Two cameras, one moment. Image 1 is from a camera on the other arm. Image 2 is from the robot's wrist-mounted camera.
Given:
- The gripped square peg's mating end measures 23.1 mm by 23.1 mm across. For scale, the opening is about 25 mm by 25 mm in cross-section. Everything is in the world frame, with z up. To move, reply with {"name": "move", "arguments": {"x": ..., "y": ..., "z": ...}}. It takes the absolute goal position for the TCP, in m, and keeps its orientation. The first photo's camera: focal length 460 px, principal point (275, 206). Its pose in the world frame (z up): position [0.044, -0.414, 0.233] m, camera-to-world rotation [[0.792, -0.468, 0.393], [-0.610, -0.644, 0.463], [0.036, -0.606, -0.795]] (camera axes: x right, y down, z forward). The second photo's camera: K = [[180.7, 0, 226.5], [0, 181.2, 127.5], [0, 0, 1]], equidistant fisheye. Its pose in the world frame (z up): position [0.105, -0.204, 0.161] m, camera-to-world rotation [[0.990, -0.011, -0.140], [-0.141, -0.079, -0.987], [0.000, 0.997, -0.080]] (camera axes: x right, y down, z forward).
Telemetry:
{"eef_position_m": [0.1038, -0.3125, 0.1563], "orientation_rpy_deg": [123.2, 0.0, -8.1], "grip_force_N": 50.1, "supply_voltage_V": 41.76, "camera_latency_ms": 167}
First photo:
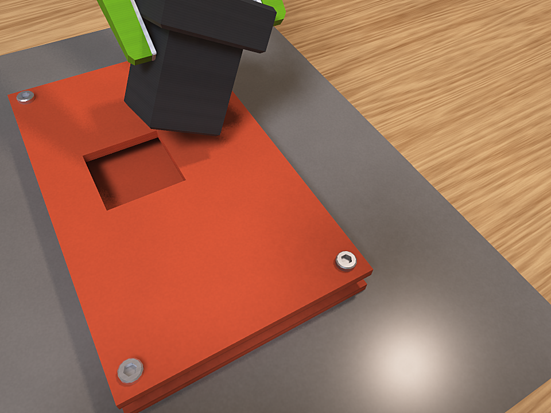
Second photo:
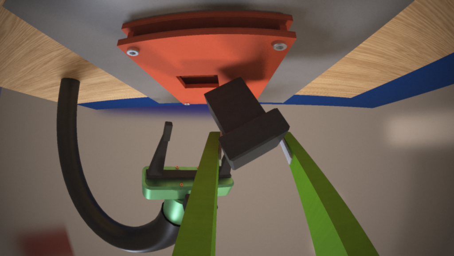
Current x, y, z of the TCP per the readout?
[0.1038, -0.3125, 0.1563]
